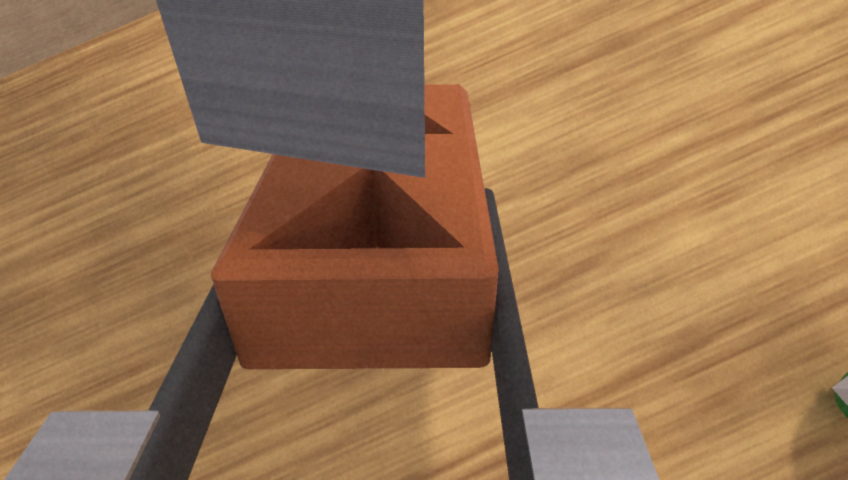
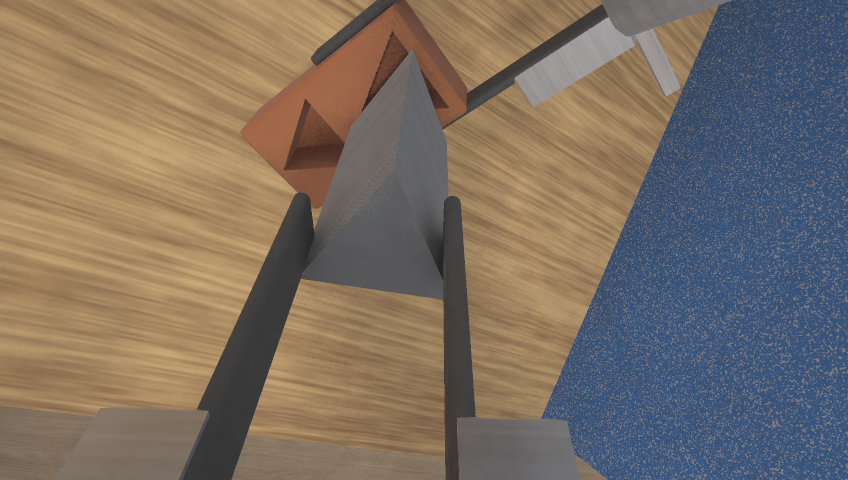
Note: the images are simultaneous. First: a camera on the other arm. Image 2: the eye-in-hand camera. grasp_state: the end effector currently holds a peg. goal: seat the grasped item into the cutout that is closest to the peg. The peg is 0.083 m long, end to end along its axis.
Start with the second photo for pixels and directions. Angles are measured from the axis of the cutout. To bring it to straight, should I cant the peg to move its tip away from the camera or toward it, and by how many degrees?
Tip toward the camera, 3°
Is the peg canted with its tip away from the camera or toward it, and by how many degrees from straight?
Tip away from the camera, 3°
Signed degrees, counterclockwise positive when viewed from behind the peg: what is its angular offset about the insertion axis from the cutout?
-16
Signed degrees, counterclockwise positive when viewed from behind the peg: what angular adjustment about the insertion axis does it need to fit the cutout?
+16
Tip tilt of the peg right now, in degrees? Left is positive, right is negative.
+2°
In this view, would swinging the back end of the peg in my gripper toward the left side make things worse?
No
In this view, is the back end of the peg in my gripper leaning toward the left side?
No
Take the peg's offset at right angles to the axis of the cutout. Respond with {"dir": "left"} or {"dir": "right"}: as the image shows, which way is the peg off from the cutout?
{"dir": "right"}
